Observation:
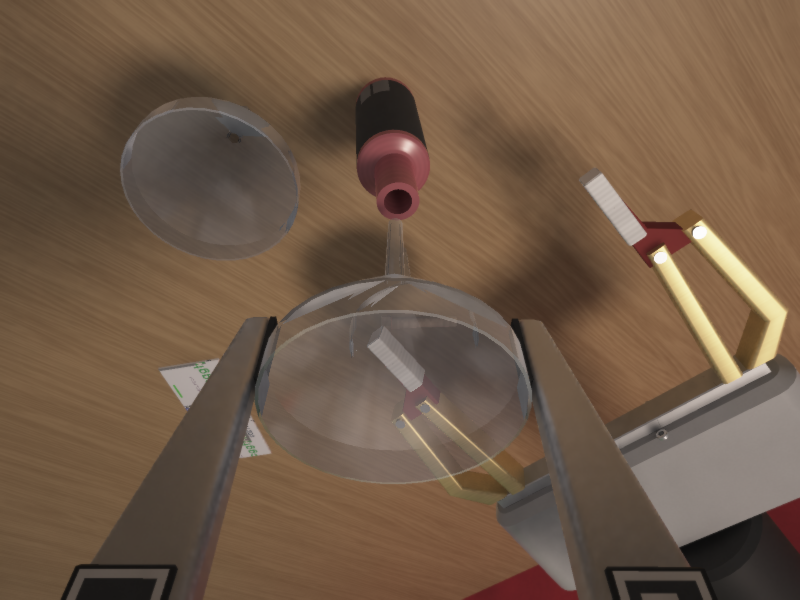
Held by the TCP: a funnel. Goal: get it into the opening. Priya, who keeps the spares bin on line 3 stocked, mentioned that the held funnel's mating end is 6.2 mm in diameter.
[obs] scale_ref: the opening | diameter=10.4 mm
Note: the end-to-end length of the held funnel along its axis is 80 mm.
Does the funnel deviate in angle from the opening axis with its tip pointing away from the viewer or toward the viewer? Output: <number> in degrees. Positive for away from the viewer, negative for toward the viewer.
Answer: +0.5
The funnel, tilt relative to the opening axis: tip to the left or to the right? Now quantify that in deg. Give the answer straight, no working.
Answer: Right, 3.9°
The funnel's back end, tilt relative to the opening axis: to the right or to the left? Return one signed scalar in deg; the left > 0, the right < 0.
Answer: +3.9
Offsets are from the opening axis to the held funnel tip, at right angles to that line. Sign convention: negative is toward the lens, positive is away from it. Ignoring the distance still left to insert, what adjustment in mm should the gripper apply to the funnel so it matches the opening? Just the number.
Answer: -1.0
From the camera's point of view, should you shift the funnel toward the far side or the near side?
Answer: The near side
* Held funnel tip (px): (395, 224)
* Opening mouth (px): (398, 201)
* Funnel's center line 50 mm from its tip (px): (394, 322)
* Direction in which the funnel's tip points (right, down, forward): [0.00, -0.65, 0.76]
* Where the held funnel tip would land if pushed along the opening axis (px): (393, 204)
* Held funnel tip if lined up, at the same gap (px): (400, 221)
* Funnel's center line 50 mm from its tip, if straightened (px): (406, 322)
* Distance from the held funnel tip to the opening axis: 2.2 mm
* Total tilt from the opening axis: 4.0°
